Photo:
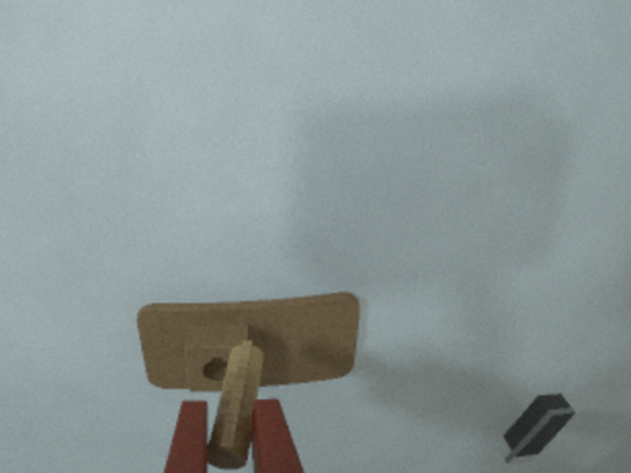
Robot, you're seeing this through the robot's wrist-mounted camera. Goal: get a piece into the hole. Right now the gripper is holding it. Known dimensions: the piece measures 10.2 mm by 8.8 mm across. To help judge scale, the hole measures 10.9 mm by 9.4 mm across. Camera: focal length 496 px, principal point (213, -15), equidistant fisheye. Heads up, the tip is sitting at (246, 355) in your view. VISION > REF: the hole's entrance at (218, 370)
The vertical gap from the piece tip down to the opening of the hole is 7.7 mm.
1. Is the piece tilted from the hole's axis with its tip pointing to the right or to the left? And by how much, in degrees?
right, 9°

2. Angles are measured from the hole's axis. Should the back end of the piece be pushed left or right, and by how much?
Right, 9°

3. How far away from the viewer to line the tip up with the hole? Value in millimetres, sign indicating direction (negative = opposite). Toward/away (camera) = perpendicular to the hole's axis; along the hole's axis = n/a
14.1
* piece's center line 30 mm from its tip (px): (230, 439)
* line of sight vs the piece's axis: 45°
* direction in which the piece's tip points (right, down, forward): [0.17, -0.04, 0.98]
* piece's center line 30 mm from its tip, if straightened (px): (251, 439)
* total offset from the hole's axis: 16.2 mm
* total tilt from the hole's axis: 9°
